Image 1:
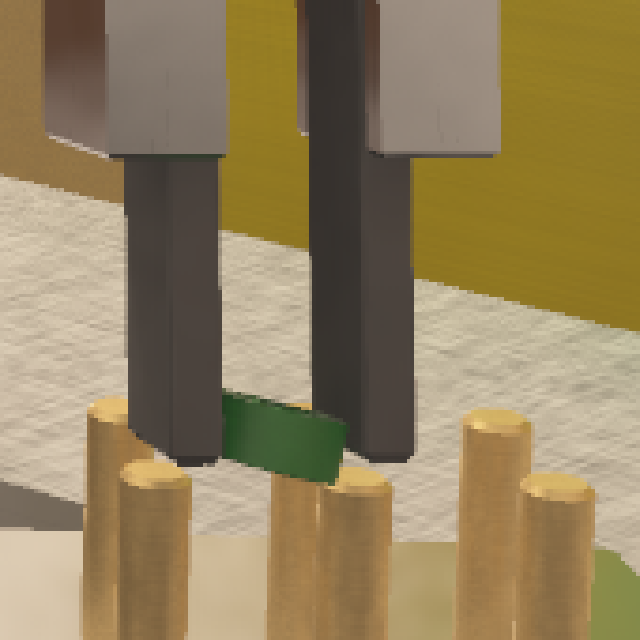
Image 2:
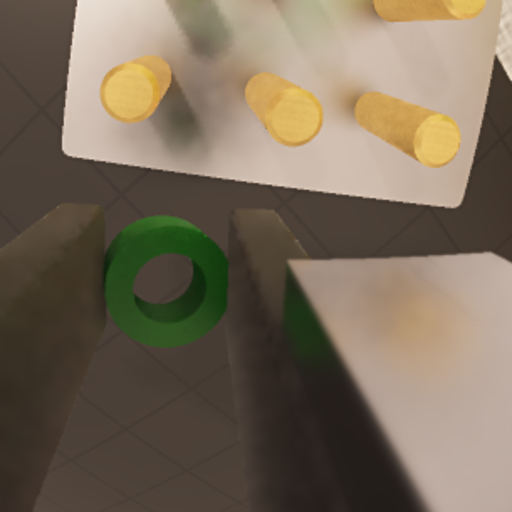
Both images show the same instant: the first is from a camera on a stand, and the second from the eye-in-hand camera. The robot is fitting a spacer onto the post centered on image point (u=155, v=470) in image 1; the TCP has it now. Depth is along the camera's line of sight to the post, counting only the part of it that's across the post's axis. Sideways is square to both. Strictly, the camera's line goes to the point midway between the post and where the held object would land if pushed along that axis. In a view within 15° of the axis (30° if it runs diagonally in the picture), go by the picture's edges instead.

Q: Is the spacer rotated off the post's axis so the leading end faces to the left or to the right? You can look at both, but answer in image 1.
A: left
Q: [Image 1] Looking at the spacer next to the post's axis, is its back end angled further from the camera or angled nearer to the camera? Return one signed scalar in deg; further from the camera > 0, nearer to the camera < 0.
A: 15
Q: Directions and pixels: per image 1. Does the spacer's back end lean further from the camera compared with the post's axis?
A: yes
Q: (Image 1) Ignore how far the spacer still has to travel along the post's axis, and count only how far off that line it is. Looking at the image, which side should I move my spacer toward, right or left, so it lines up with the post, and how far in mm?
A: Left, 17 mm
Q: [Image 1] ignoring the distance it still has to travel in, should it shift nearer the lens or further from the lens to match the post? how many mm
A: further from the lens, 27 mm
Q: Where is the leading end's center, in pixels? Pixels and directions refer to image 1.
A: [264, 465]
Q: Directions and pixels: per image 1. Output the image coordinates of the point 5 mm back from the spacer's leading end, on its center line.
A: [271, 433]
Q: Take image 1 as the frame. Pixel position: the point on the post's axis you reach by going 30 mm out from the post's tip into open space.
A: [161, 294]
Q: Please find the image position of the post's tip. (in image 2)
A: [128, 94]
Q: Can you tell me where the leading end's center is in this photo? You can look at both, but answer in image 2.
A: [160, 272]
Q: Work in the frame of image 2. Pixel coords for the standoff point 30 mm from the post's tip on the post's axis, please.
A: [96, 120]
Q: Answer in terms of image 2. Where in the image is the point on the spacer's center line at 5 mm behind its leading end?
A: [165, 280]
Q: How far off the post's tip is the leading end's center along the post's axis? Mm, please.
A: 12 mm
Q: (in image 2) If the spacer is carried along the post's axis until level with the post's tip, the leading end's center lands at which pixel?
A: [164, 245]
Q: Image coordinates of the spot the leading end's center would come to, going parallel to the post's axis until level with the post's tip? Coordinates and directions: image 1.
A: [262, 539]
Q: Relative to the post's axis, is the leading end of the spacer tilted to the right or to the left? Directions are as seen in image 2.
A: left
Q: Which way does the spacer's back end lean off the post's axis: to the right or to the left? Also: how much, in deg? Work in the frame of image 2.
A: 10° right
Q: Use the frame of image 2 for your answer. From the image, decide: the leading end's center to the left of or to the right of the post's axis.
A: right
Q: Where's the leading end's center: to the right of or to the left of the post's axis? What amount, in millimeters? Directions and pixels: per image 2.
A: 17 mm right
